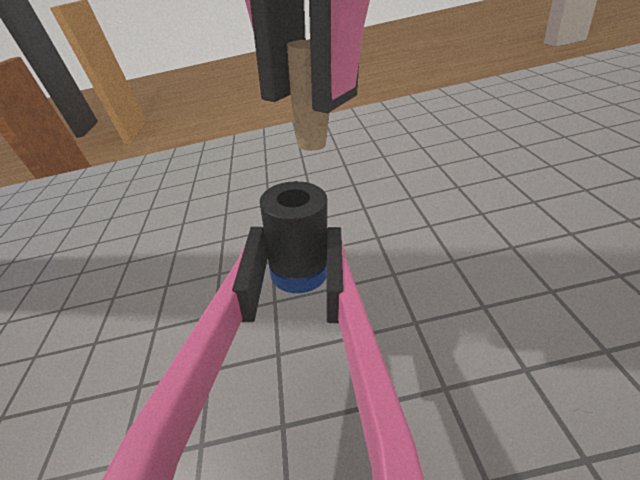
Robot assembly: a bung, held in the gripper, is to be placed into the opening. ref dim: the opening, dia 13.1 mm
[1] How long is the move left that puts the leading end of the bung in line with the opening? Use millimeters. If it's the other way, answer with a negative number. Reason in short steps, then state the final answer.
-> Leading end at x=311, y=144, opening at x=293, y=198
Gap along the axis ≈ 24.3 mm
Pushed straight in, it lands at x=313, y=204
Its miss has a component of 19.9 px right
Scale that way ≈ 2.6 px/mm
Offset = 19.9 / 2.6 = 7.7 mm
Answer: +7.7

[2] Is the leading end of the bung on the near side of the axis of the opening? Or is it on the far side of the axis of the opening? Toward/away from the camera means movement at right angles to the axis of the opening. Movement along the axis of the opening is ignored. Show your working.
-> Leading end at x=311, y=144, opening at x=293, y=198
Gap along the axis ≈ 24.3 mm
Pushed straight in, it lands at x=313, y=204
Its miss has a component of 7.7 px to the near side
Scale that way ≈ 1.43 px/mm
Offset = 7.7 / 1.43 = 5.4 mm
Answer: Near side
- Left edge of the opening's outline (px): x=276, y=198
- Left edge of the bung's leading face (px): x=297, y=144
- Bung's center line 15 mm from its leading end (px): x=311, y=98
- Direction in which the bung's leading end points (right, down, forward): [0.00, 0.78, 0.63]
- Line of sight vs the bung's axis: 66 deg
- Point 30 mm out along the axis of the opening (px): x=287, y=122
